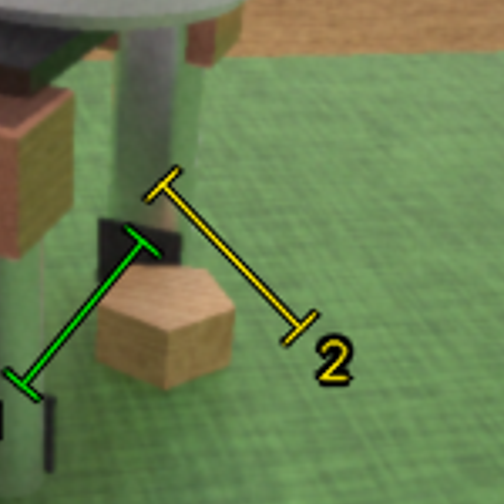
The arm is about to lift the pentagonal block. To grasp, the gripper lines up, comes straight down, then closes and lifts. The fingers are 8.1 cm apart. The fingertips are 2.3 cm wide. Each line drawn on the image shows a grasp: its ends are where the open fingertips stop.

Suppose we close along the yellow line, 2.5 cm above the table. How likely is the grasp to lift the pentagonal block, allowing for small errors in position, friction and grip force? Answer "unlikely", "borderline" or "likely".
unlikely
